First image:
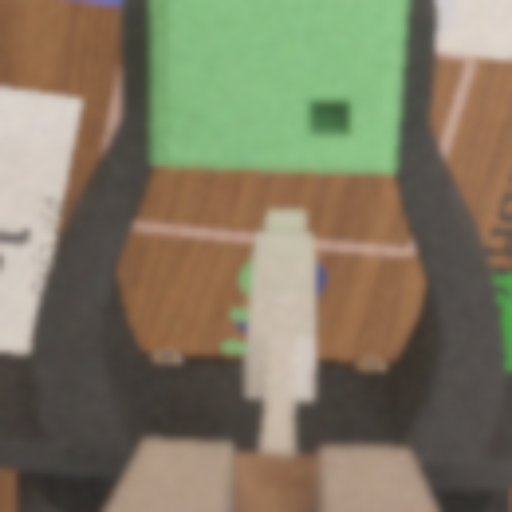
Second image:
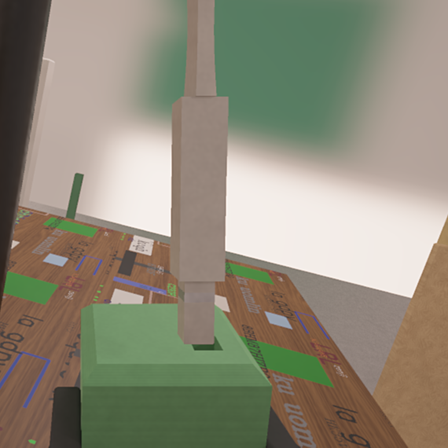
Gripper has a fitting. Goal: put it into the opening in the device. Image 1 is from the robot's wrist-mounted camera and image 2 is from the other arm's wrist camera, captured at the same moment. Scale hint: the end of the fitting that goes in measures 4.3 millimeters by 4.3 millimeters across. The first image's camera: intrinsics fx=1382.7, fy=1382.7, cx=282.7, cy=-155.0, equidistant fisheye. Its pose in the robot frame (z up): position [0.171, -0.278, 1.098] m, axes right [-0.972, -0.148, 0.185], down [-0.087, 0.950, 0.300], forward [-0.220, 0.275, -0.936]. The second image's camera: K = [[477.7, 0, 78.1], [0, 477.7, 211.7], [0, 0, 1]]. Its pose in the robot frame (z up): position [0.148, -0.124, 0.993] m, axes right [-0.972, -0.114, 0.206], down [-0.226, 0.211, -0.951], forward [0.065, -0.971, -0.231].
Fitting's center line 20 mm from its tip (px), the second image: (197, 205)
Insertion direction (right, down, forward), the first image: [0.02, -0.31, 0.95]
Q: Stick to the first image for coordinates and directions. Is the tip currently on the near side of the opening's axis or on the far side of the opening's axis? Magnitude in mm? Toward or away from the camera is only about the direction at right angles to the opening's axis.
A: 11 mm to the far side
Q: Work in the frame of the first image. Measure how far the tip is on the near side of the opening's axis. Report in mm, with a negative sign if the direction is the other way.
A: -11
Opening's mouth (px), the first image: (329, 118)
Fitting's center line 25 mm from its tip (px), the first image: (282, 321)
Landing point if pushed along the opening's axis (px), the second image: (192, 380)
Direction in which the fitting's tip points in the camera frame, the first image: [0.01, -0.13, 0.99]
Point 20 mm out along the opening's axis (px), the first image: (331, 208)
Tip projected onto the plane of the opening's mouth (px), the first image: (286, 196)
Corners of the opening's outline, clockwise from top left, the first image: (309, 99), (351, 100), (349, 136), (308, 135)
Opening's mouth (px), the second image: (204, 342)
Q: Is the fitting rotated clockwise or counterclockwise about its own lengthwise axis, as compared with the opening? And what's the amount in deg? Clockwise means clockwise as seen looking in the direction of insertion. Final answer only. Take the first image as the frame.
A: 0 degrees
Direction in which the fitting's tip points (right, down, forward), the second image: [0.00, 1.00, 0.06]
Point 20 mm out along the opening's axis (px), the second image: (213, 233)
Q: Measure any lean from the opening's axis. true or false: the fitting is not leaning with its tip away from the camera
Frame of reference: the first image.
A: false
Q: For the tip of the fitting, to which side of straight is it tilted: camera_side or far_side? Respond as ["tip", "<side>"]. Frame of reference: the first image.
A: ["tip", "far_side"]
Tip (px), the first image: (285, 226)
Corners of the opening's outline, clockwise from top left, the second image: (187, 335), (215, 335), (223, 350), (194, 350)
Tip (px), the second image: (195, 339)
